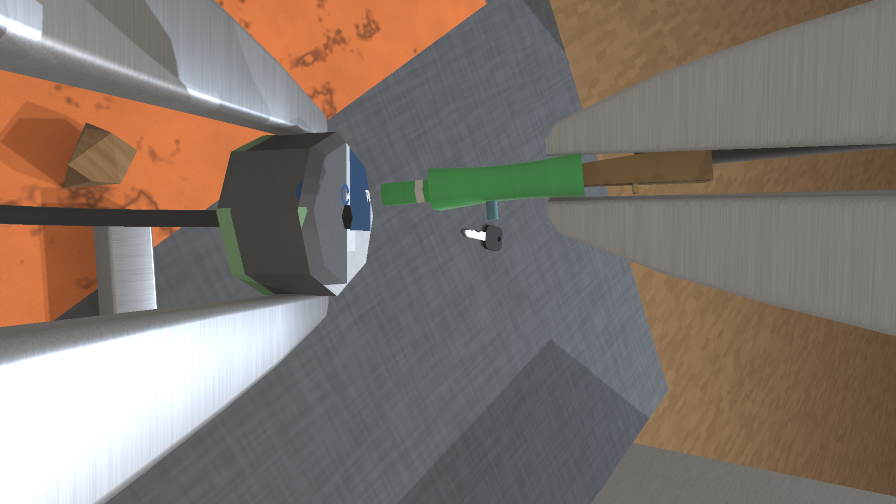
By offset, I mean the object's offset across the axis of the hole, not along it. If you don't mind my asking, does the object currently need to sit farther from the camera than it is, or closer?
farther
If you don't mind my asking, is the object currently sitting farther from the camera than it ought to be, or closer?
closer
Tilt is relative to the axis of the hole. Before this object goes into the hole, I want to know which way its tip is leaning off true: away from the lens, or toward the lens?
Toward the lens
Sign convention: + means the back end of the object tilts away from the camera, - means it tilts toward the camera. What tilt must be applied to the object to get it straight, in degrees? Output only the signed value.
-5.0
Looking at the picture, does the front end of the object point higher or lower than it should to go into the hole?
lower
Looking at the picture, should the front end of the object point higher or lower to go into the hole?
higher
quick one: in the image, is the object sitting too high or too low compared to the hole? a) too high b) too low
a
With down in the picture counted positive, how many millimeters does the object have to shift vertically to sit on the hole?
3.5 mm
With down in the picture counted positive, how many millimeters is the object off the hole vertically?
-3.5 mm
